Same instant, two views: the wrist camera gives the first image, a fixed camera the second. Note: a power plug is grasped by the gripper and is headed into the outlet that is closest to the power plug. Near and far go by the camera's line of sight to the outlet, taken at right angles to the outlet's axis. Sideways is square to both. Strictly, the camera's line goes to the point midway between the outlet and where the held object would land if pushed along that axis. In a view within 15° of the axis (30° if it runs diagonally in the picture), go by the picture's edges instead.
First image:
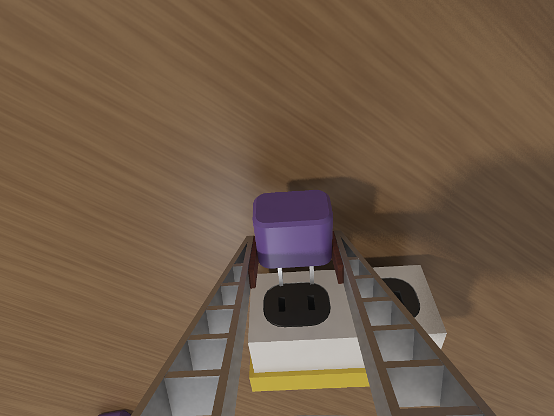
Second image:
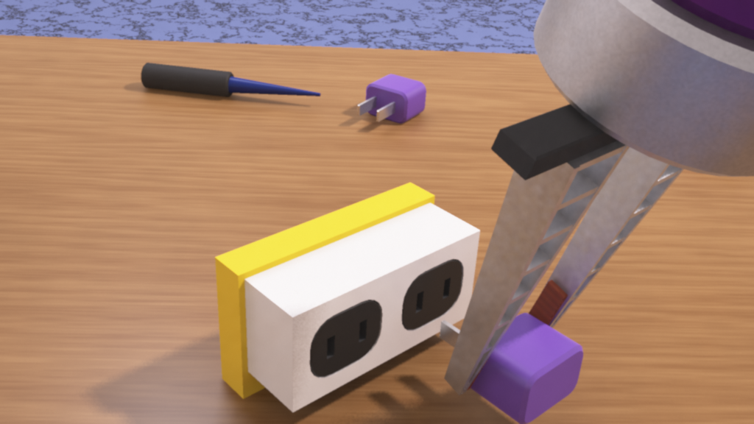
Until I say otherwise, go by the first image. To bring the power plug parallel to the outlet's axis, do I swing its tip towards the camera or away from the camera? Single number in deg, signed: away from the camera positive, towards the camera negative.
0
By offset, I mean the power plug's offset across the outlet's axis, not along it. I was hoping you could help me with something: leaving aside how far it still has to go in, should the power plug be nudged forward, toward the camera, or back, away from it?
forward
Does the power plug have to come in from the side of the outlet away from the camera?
Yes
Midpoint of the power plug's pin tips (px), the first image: [296, 279]
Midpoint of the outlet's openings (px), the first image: [296, 303]
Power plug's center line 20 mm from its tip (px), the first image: [294, 246]
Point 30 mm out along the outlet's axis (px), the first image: [293, 255]
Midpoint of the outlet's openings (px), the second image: [433, 295]
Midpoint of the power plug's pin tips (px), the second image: [454, 320]
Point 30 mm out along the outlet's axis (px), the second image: [502, 339]
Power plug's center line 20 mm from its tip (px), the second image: [501, 351]
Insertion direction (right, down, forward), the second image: [-0.67, -0.40, 0.63]
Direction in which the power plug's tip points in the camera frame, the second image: [-0.67, -0.40, 0.63]
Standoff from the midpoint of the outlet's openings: 10.8 mm
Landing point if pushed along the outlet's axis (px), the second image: [431, 305]
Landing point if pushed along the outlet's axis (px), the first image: [297, 296]
